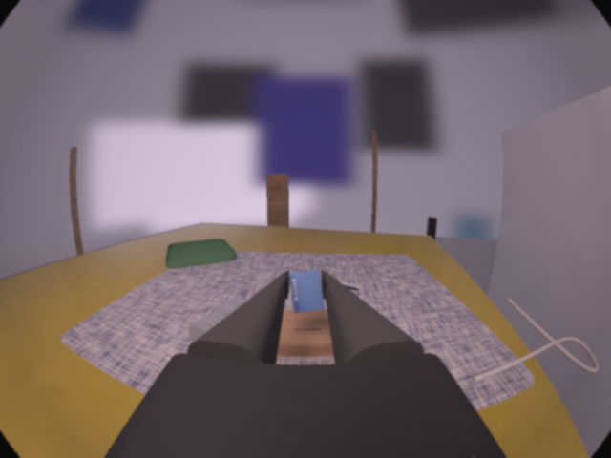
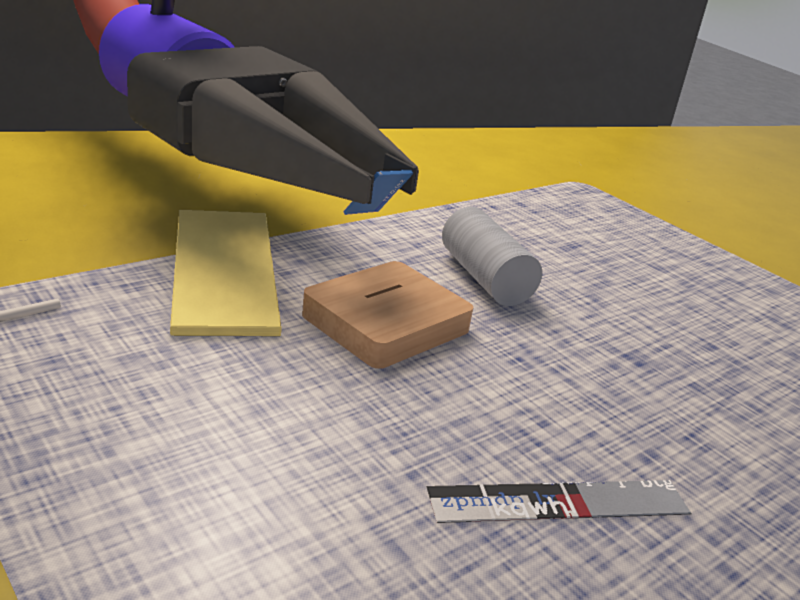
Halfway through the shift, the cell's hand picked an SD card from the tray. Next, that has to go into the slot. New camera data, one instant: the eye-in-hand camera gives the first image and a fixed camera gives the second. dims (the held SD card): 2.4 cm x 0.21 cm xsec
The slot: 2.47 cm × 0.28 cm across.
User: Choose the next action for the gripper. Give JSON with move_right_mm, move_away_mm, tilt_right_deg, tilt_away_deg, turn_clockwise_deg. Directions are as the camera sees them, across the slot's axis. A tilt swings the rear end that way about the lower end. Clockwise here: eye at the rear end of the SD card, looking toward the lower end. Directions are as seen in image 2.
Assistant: {"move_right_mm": 16.8, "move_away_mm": -16.5, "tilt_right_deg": -27, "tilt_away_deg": 19, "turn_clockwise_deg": -1}
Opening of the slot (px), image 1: (307, 329)
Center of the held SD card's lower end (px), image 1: (309, 311)
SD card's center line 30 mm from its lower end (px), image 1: (304, 274)
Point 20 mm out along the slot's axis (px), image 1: (308, 311)
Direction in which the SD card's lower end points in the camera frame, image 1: [0.13, 0.92, -0.36]
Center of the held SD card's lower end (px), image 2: (361, 211)
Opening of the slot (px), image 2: (383, 291)
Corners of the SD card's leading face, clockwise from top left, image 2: (342, 211), (376, 208), (378, 211), (344, 215)
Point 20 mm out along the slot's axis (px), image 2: (388, 256)
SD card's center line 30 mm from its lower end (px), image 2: (393, 175)
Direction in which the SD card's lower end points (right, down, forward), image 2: [-0.56, 0.53, 0.63]
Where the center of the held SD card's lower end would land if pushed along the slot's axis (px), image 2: (353, 272)
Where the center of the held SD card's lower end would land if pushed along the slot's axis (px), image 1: (309, 345)
